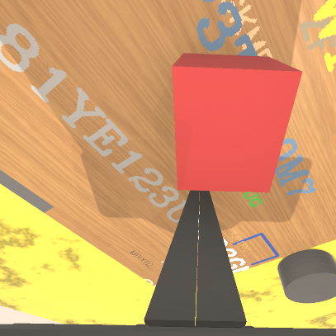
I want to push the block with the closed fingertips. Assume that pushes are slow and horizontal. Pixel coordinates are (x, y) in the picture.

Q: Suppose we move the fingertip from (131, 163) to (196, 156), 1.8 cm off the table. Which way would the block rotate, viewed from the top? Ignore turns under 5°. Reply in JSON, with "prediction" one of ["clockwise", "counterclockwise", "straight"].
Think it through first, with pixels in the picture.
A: In the picture, it goes mostly right.
The center of mass is at (225, 120).
The push's line passes below the center of mass.
Pushing right, below the center of mass, turns it counterclockwise.
Answer: {"prediction": "counterclockwise"}
